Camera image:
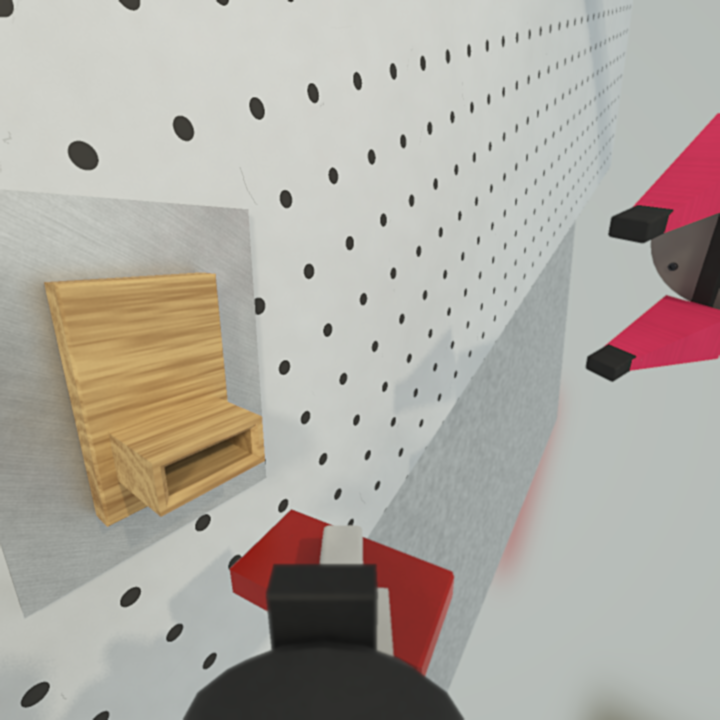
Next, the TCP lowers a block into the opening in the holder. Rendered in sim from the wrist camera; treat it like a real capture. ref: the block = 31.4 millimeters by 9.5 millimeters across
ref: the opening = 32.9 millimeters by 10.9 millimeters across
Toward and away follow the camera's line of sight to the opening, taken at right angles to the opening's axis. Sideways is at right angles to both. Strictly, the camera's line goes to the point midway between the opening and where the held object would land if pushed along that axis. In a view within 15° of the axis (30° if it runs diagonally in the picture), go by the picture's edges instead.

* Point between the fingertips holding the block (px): (344, 570)
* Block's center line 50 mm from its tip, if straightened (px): (380, 630)
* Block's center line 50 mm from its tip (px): (394, 606)
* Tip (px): (262, 546)
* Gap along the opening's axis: 17.2 mm
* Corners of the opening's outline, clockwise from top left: (167, 469), (253, 430), (255, 456), (172, 499)
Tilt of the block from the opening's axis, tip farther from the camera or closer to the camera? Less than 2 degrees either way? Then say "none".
Closer
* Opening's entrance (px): (216, 461)
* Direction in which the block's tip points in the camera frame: [-0.88, -0.14, 0.45]
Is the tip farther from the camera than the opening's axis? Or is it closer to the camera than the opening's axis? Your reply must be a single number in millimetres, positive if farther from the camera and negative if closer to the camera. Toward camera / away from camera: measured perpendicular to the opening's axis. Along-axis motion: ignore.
25.5
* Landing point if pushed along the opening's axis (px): (232, 524)
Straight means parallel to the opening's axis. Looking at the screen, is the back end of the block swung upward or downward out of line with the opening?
upward
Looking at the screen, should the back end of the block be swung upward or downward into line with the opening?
downward
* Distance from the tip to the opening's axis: 29.1 mm
